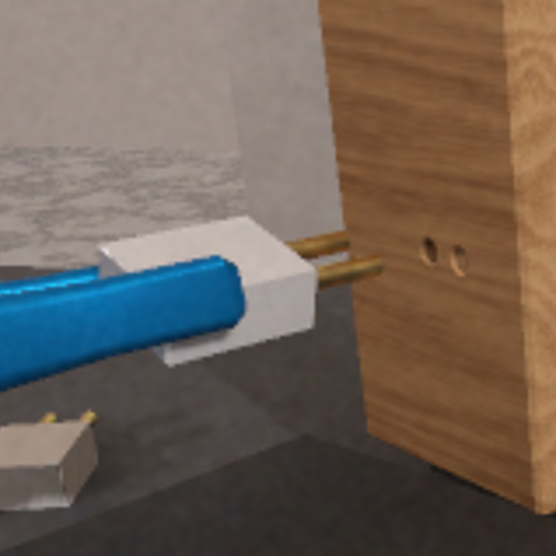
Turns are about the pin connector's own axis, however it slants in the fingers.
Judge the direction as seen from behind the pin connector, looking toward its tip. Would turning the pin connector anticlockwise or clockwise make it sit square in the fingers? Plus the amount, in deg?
27.0° anticlockwise
